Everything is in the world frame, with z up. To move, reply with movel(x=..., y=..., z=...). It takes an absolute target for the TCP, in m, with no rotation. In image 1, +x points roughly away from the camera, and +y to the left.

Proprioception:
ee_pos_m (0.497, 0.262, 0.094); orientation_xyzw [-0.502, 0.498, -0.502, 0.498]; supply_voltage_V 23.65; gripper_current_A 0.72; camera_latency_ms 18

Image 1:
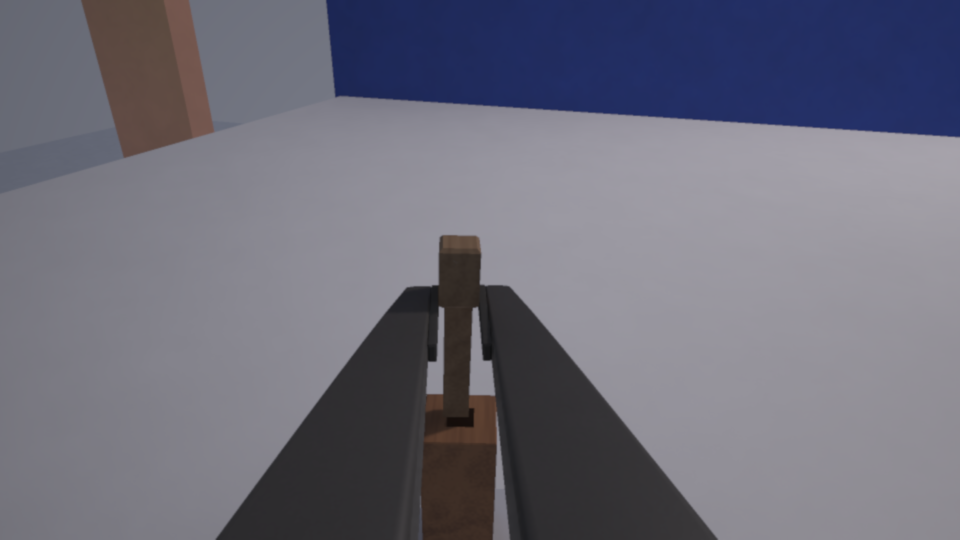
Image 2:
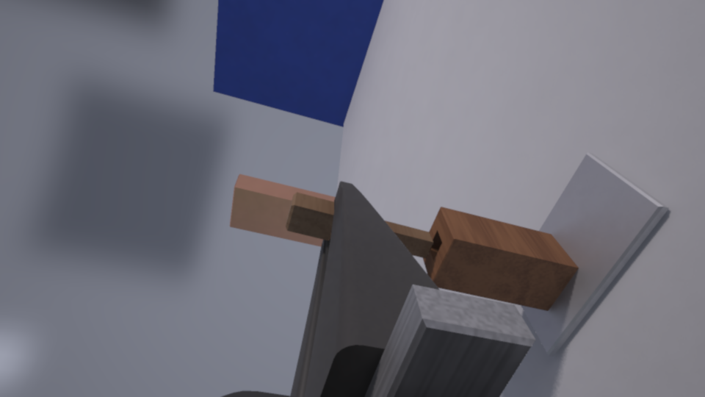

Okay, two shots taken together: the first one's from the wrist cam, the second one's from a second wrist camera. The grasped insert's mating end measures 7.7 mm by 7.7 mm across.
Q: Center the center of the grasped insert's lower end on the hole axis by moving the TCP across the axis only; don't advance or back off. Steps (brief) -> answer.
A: Now at (0.497, 0.262, 0.094)
Move by (-0.001, -0.001, 0.000)
x: 0.497 - 0.001 = 0.496
y: 0.262 - 0.001 = 0.261
z: 0.094 + 0.000 = 0.094
Answer: movel(x=0.496, y=0.261, z=0.094)
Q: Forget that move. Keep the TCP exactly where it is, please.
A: movel(x=0.497, y=0.262, z=0.094)
